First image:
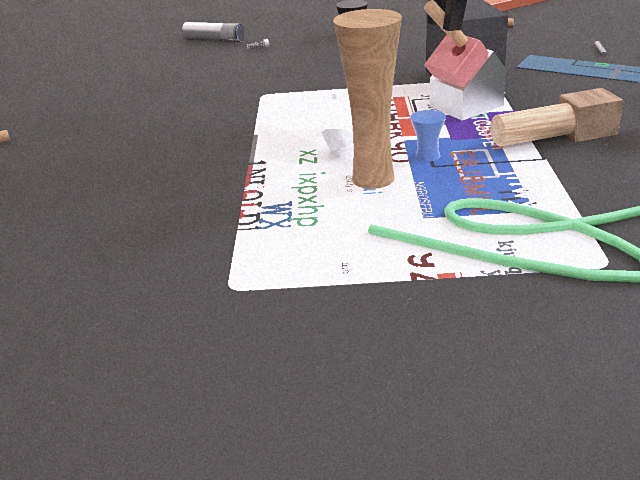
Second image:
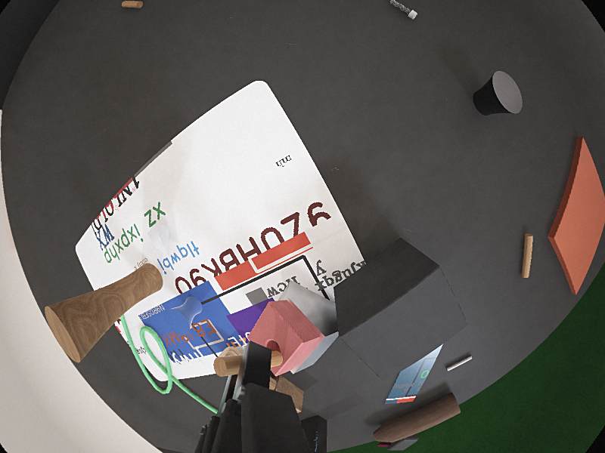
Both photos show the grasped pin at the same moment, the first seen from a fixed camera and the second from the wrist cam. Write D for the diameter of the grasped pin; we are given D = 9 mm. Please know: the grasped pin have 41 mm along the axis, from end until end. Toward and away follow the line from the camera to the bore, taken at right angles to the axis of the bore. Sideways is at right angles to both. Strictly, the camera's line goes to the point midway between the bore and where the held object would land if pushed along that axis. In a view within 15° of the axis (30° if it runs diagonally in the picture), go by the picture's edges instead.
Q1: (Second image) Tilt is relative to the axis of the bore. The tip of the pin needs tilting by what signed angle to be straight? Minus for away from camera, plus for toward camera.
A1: +10°
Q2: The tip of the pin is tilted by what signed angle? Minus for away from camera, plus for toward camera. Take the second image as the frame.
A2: -10°
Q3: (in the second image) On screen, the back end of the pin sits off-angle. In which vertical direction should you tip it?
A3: Down
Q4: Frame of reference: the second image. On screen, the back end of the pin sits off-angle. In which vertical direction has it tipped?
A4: Up
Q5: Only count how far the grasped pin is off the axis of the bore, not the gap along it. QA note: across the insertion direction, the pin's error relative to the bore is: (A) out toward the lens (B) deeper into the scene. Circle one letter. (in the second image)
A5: A
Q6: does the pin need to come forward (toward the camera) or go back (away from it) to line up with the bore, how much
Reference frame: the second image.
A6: back, 2 mm
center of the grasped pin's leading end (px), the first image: (462, 42)
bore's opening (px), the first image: (457, 49)
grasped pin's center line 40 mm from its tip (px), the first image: (429, 5)
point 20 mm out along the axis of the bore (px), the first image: (445, 32)
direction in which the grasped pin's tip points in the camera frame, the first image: [0.69, 0.51, 0.52]
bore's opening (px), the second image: (272, 349)
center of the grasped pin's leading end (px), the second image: (276, 358)
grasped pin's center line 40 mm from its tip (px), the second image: (221, 366)
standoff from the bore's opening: 1 mm
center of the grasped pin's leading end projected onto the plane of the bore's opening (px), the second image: (277, 357)
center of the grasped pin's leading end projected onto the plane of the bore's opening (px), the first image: (463, 43)
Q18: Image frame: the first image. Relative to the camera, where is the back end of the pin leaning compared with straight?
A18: Away from the camera
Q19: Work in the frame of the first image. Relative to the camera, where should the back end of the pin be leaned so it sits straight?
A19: Toward the camera
